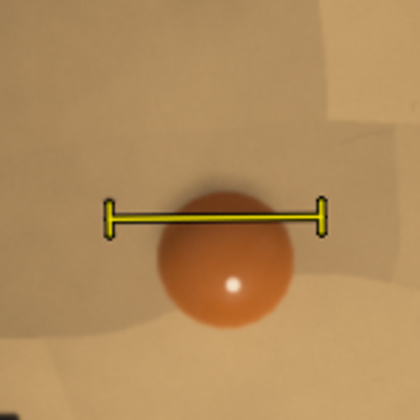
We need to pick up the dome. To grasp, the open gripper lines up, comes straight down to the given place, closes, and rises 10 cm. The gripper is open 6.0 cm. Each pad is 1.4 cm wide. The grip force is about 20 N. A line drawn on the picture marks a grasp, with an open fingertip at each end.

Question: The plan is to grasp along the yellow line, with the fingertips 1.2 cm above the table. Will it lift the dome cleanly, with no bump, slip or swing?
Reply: No
